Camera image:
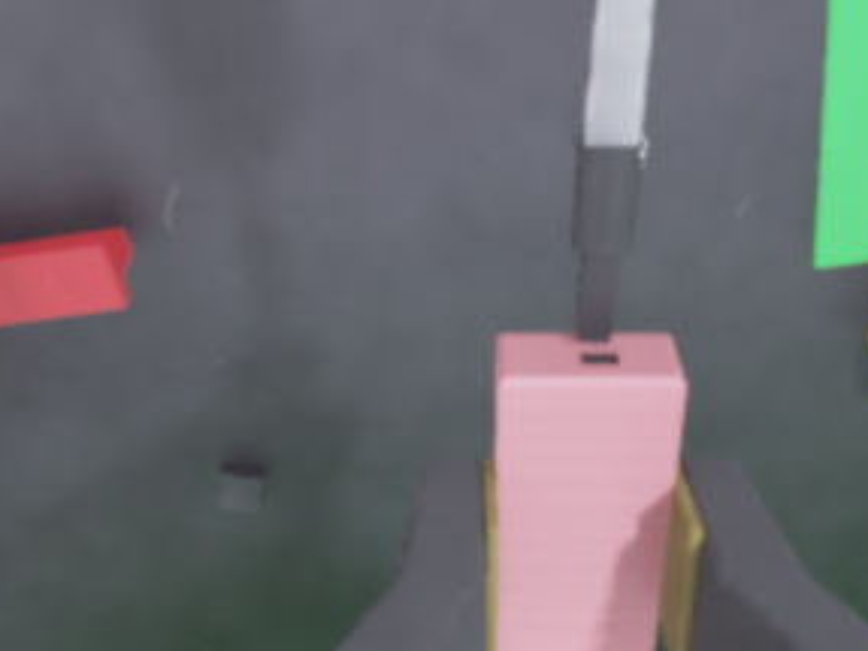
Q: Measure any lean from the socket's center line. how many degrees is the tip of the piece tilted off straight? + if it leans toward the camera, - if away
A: -9°
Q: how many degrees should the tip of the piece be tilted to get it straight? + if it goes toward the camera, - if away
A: +9°
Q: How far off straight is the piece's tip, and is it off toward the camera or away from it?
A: 9°, away from the camera
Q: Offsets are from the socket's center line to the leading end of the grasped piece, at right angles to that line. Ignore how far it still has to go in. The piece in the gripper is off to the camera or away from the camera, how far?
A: Away from the camera, 2.7 mm.
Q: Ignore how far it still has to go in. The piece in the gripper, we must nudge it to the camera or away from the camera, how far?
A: To the camera, 2.7 mm.
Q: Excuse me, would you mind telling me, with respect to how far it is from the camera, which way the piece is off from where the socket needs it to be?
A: Too far from the camera
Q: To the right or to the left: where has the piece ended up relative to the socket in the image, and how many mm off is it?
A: To the left, 1.0 mm
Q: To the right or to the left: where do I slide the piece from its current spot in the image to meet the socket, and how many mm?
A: To the right, 1.0 mm
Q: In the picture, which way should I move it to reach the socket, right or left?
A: right
